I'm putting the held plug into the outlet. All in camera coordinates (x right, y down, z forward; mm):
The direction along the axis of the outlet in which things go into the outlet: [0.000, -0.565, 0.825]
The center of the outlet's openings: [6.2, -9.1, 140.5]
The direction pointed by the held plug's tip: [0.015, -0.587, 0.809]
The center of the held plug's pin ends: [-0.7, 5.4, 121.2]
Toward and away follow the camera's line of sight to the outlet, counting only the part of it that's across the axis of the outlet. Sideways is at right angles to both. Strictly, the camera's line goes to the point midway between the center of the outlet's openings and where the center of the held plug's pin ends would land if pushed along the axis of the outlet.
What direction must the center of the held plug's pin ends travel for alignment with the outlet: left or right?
Right
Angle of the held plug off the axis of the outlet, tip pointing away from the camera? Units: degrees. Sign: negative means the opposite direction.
-2
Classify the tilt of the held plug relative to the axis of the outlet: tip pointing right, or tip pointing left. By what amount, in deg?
1° right
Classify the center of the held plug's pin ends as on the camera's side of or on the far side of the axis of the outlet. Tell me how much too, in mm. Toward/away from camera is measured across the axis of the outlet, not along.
0.8 mm to the far side
